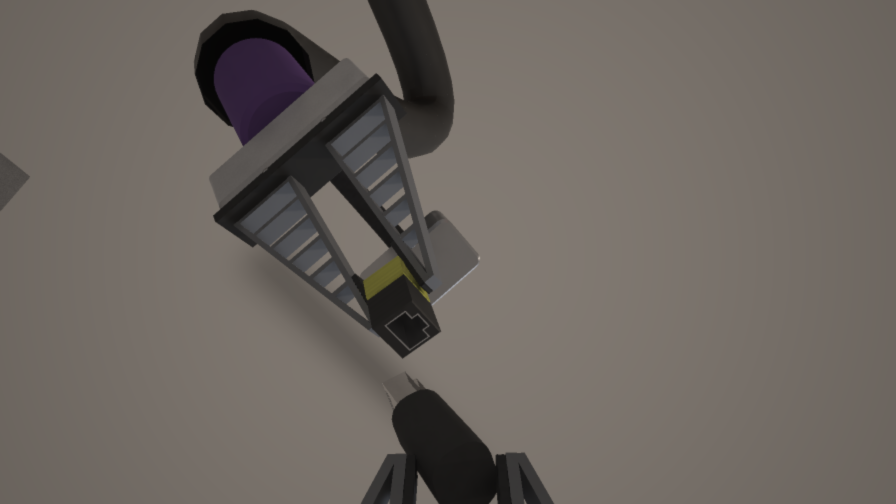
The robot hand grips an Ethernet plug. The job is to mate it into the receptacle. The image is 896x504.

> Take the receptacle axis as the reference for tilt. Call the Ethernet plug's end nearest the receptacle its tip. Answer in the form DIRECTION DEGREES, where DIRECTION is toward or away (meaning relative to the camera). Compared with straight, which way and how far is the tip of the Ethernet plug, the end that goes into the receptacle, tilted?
away 15

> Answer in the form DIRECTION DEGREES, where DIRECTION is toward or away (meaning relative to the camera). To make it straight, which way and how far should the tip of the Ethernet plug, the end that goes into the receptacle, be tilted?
toward 15

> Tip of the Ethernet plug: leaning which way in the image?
Left

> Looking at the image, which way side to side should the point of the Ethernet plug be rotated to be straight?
Right

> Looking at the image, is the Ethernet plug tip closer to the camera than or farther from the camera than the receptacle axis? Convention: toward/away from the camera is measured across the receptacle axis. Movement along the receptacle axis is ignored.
Farther

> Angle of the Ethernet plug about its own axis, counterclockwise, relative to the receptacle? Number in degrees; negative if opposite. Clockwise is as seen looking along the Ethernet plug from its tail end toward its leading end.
-21

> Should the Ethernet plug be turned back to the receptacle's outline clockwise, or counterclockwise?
counterclockwise

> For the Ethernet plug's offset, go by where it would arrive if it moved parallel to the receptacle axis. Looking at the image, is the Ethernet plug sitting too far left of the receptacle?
Yes

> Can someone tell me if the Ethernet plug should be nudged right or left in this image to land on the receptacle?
It should be nudged right.
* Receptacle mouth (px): (407, 331)
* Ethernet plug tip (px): (400, 395)
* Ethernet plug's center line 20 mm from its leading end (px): (427, 430)
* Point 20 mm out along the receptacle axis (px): (419, 374)
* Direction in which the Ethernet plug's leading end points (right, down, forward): [-0.40, -0.17, 0.90]
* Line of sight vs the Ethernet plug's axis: 31 degrees
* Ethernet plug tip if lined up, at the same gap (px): (422, 383)
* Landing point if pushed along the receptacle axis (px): (388, 341)
